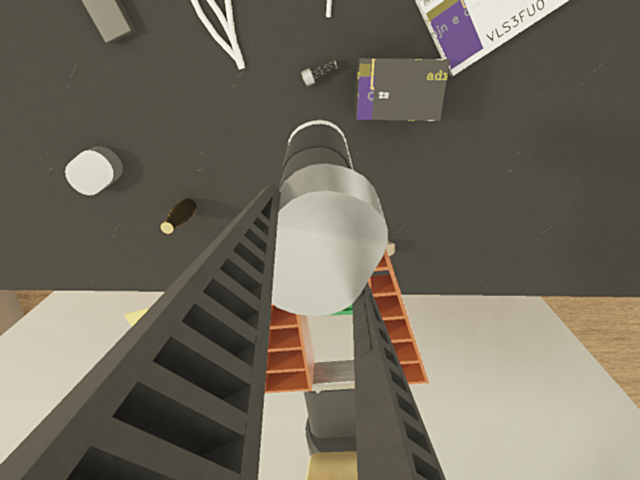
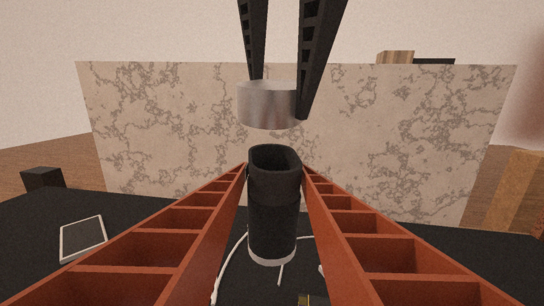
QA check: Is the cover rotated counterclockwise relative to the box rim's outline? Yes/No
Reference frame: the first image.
No

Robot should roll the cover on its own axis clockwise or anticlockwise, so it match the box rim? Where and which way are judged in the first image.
anticlockwise

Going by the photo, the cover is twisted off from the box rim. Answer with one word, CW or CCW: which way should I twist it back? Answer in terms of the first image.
CCW

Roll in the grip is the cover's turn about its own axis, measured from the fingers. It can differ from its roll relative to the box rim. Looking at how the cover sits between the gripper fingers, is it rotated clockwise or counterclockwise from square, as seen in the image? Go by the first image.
Counterclockwise

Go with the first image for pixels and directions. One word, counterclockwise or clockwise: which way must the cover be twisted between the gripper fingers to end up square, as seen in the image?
clockwise

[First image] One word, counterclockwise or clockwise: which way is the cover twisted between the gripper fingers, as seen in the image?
counterclockwise

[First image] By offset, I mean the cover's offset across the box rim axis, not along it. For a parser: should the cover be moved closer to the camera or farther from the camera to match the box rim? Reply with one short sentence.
It should be moved farther from the camera.

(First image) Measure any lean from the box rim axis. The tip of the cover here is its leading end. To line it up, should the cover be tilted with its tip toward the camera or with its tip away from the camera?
Tilt it 4° with its tip away from the camera.

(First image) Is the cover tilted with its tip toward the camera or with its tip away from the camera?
It's tilted 4° with its tip toward the camera.

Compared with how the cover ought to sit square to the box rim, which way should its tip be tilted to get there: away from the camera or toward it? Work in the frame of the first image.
Away from the camera
